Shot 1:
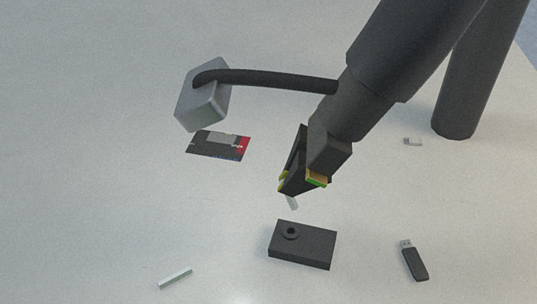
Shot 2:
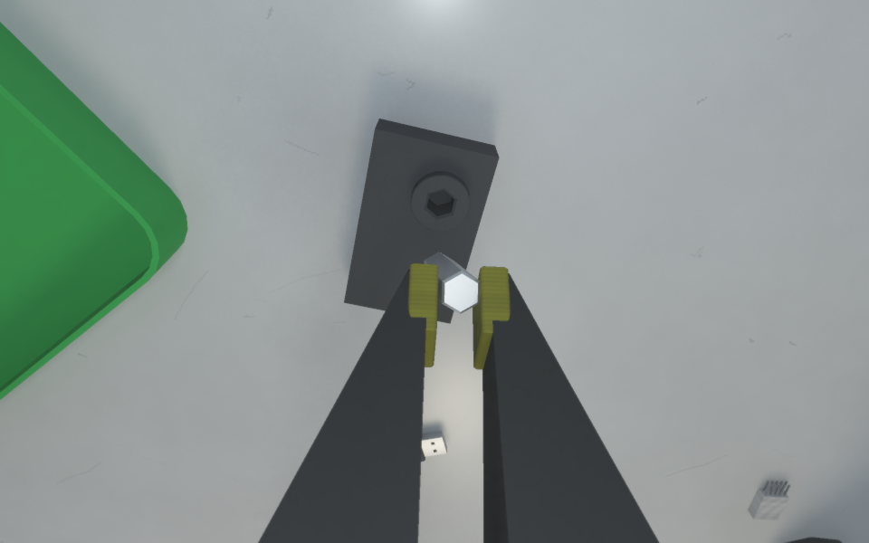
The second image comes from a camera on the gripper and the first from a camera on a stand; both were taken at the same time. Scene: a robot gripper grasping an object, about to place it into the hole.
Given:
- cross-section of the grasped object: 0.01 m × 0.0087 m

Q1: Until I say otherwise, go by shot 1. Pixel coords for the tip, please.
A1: (294, 207)
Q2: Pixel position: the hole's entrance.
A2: (290, 230)
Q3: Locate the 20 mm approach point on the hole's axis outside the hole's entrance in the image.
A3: (291, 220)
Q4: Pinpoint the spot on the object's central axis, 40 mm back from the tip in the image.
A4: (282, 181)
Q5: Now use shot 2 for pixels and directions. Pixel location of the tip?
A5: (438, 268)
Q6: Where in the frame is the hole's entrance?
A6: (440, 204)
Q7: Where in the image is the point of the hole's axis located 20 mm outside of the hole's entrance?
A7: (440, 226)
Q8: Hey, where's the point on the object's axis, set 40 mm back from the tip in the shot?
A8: (461, 292)
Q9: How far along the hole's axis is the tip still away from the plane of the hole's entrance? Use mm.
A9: 43.6 mm
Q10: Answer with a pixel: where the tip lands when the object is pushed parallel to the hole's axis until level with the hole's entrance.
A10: (438, 212)
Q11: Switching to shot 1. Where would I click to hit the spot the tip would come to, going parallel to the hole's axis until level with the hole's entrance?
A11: (293, 231)
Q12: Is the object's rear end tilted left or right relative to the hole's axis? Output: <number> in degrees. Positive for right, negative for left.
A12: -20.1
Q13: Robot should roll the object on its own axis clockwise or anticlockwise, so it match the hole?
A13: clockwise
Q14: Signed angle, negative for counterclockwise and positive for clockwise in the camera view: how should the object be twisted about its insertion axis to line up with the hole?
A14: 10.5°
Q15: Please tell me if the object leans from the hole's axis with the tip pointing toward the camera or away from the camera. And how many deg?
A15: toward, 7.2°
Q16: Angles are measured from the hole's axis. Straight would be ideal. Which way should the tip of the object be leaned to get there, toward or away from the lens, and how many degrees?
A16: Away from the lens, 7.2°
